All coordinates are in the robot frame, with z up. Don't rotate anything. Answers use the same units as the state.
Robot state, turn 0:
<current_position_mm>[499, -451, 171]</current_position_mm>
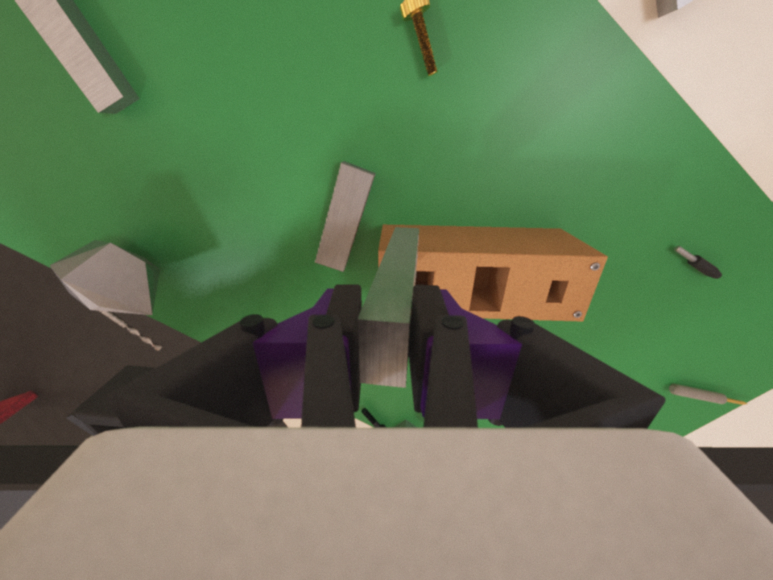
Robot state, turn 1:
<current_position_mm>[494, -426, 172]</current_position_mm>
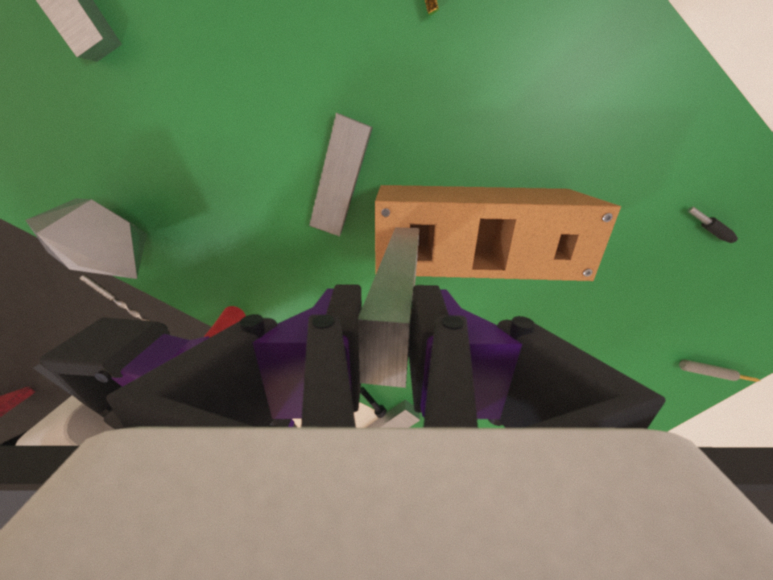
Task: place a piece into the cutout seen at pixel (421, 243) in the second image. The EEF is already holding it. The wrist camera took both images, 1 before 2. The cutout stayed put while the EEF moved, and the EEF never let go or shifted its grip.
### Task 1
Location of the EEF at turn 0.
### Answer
[499, -451, 171]
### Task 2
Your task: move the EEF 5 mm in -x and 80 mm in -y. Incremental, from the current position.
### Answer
[-5, -80, 0]
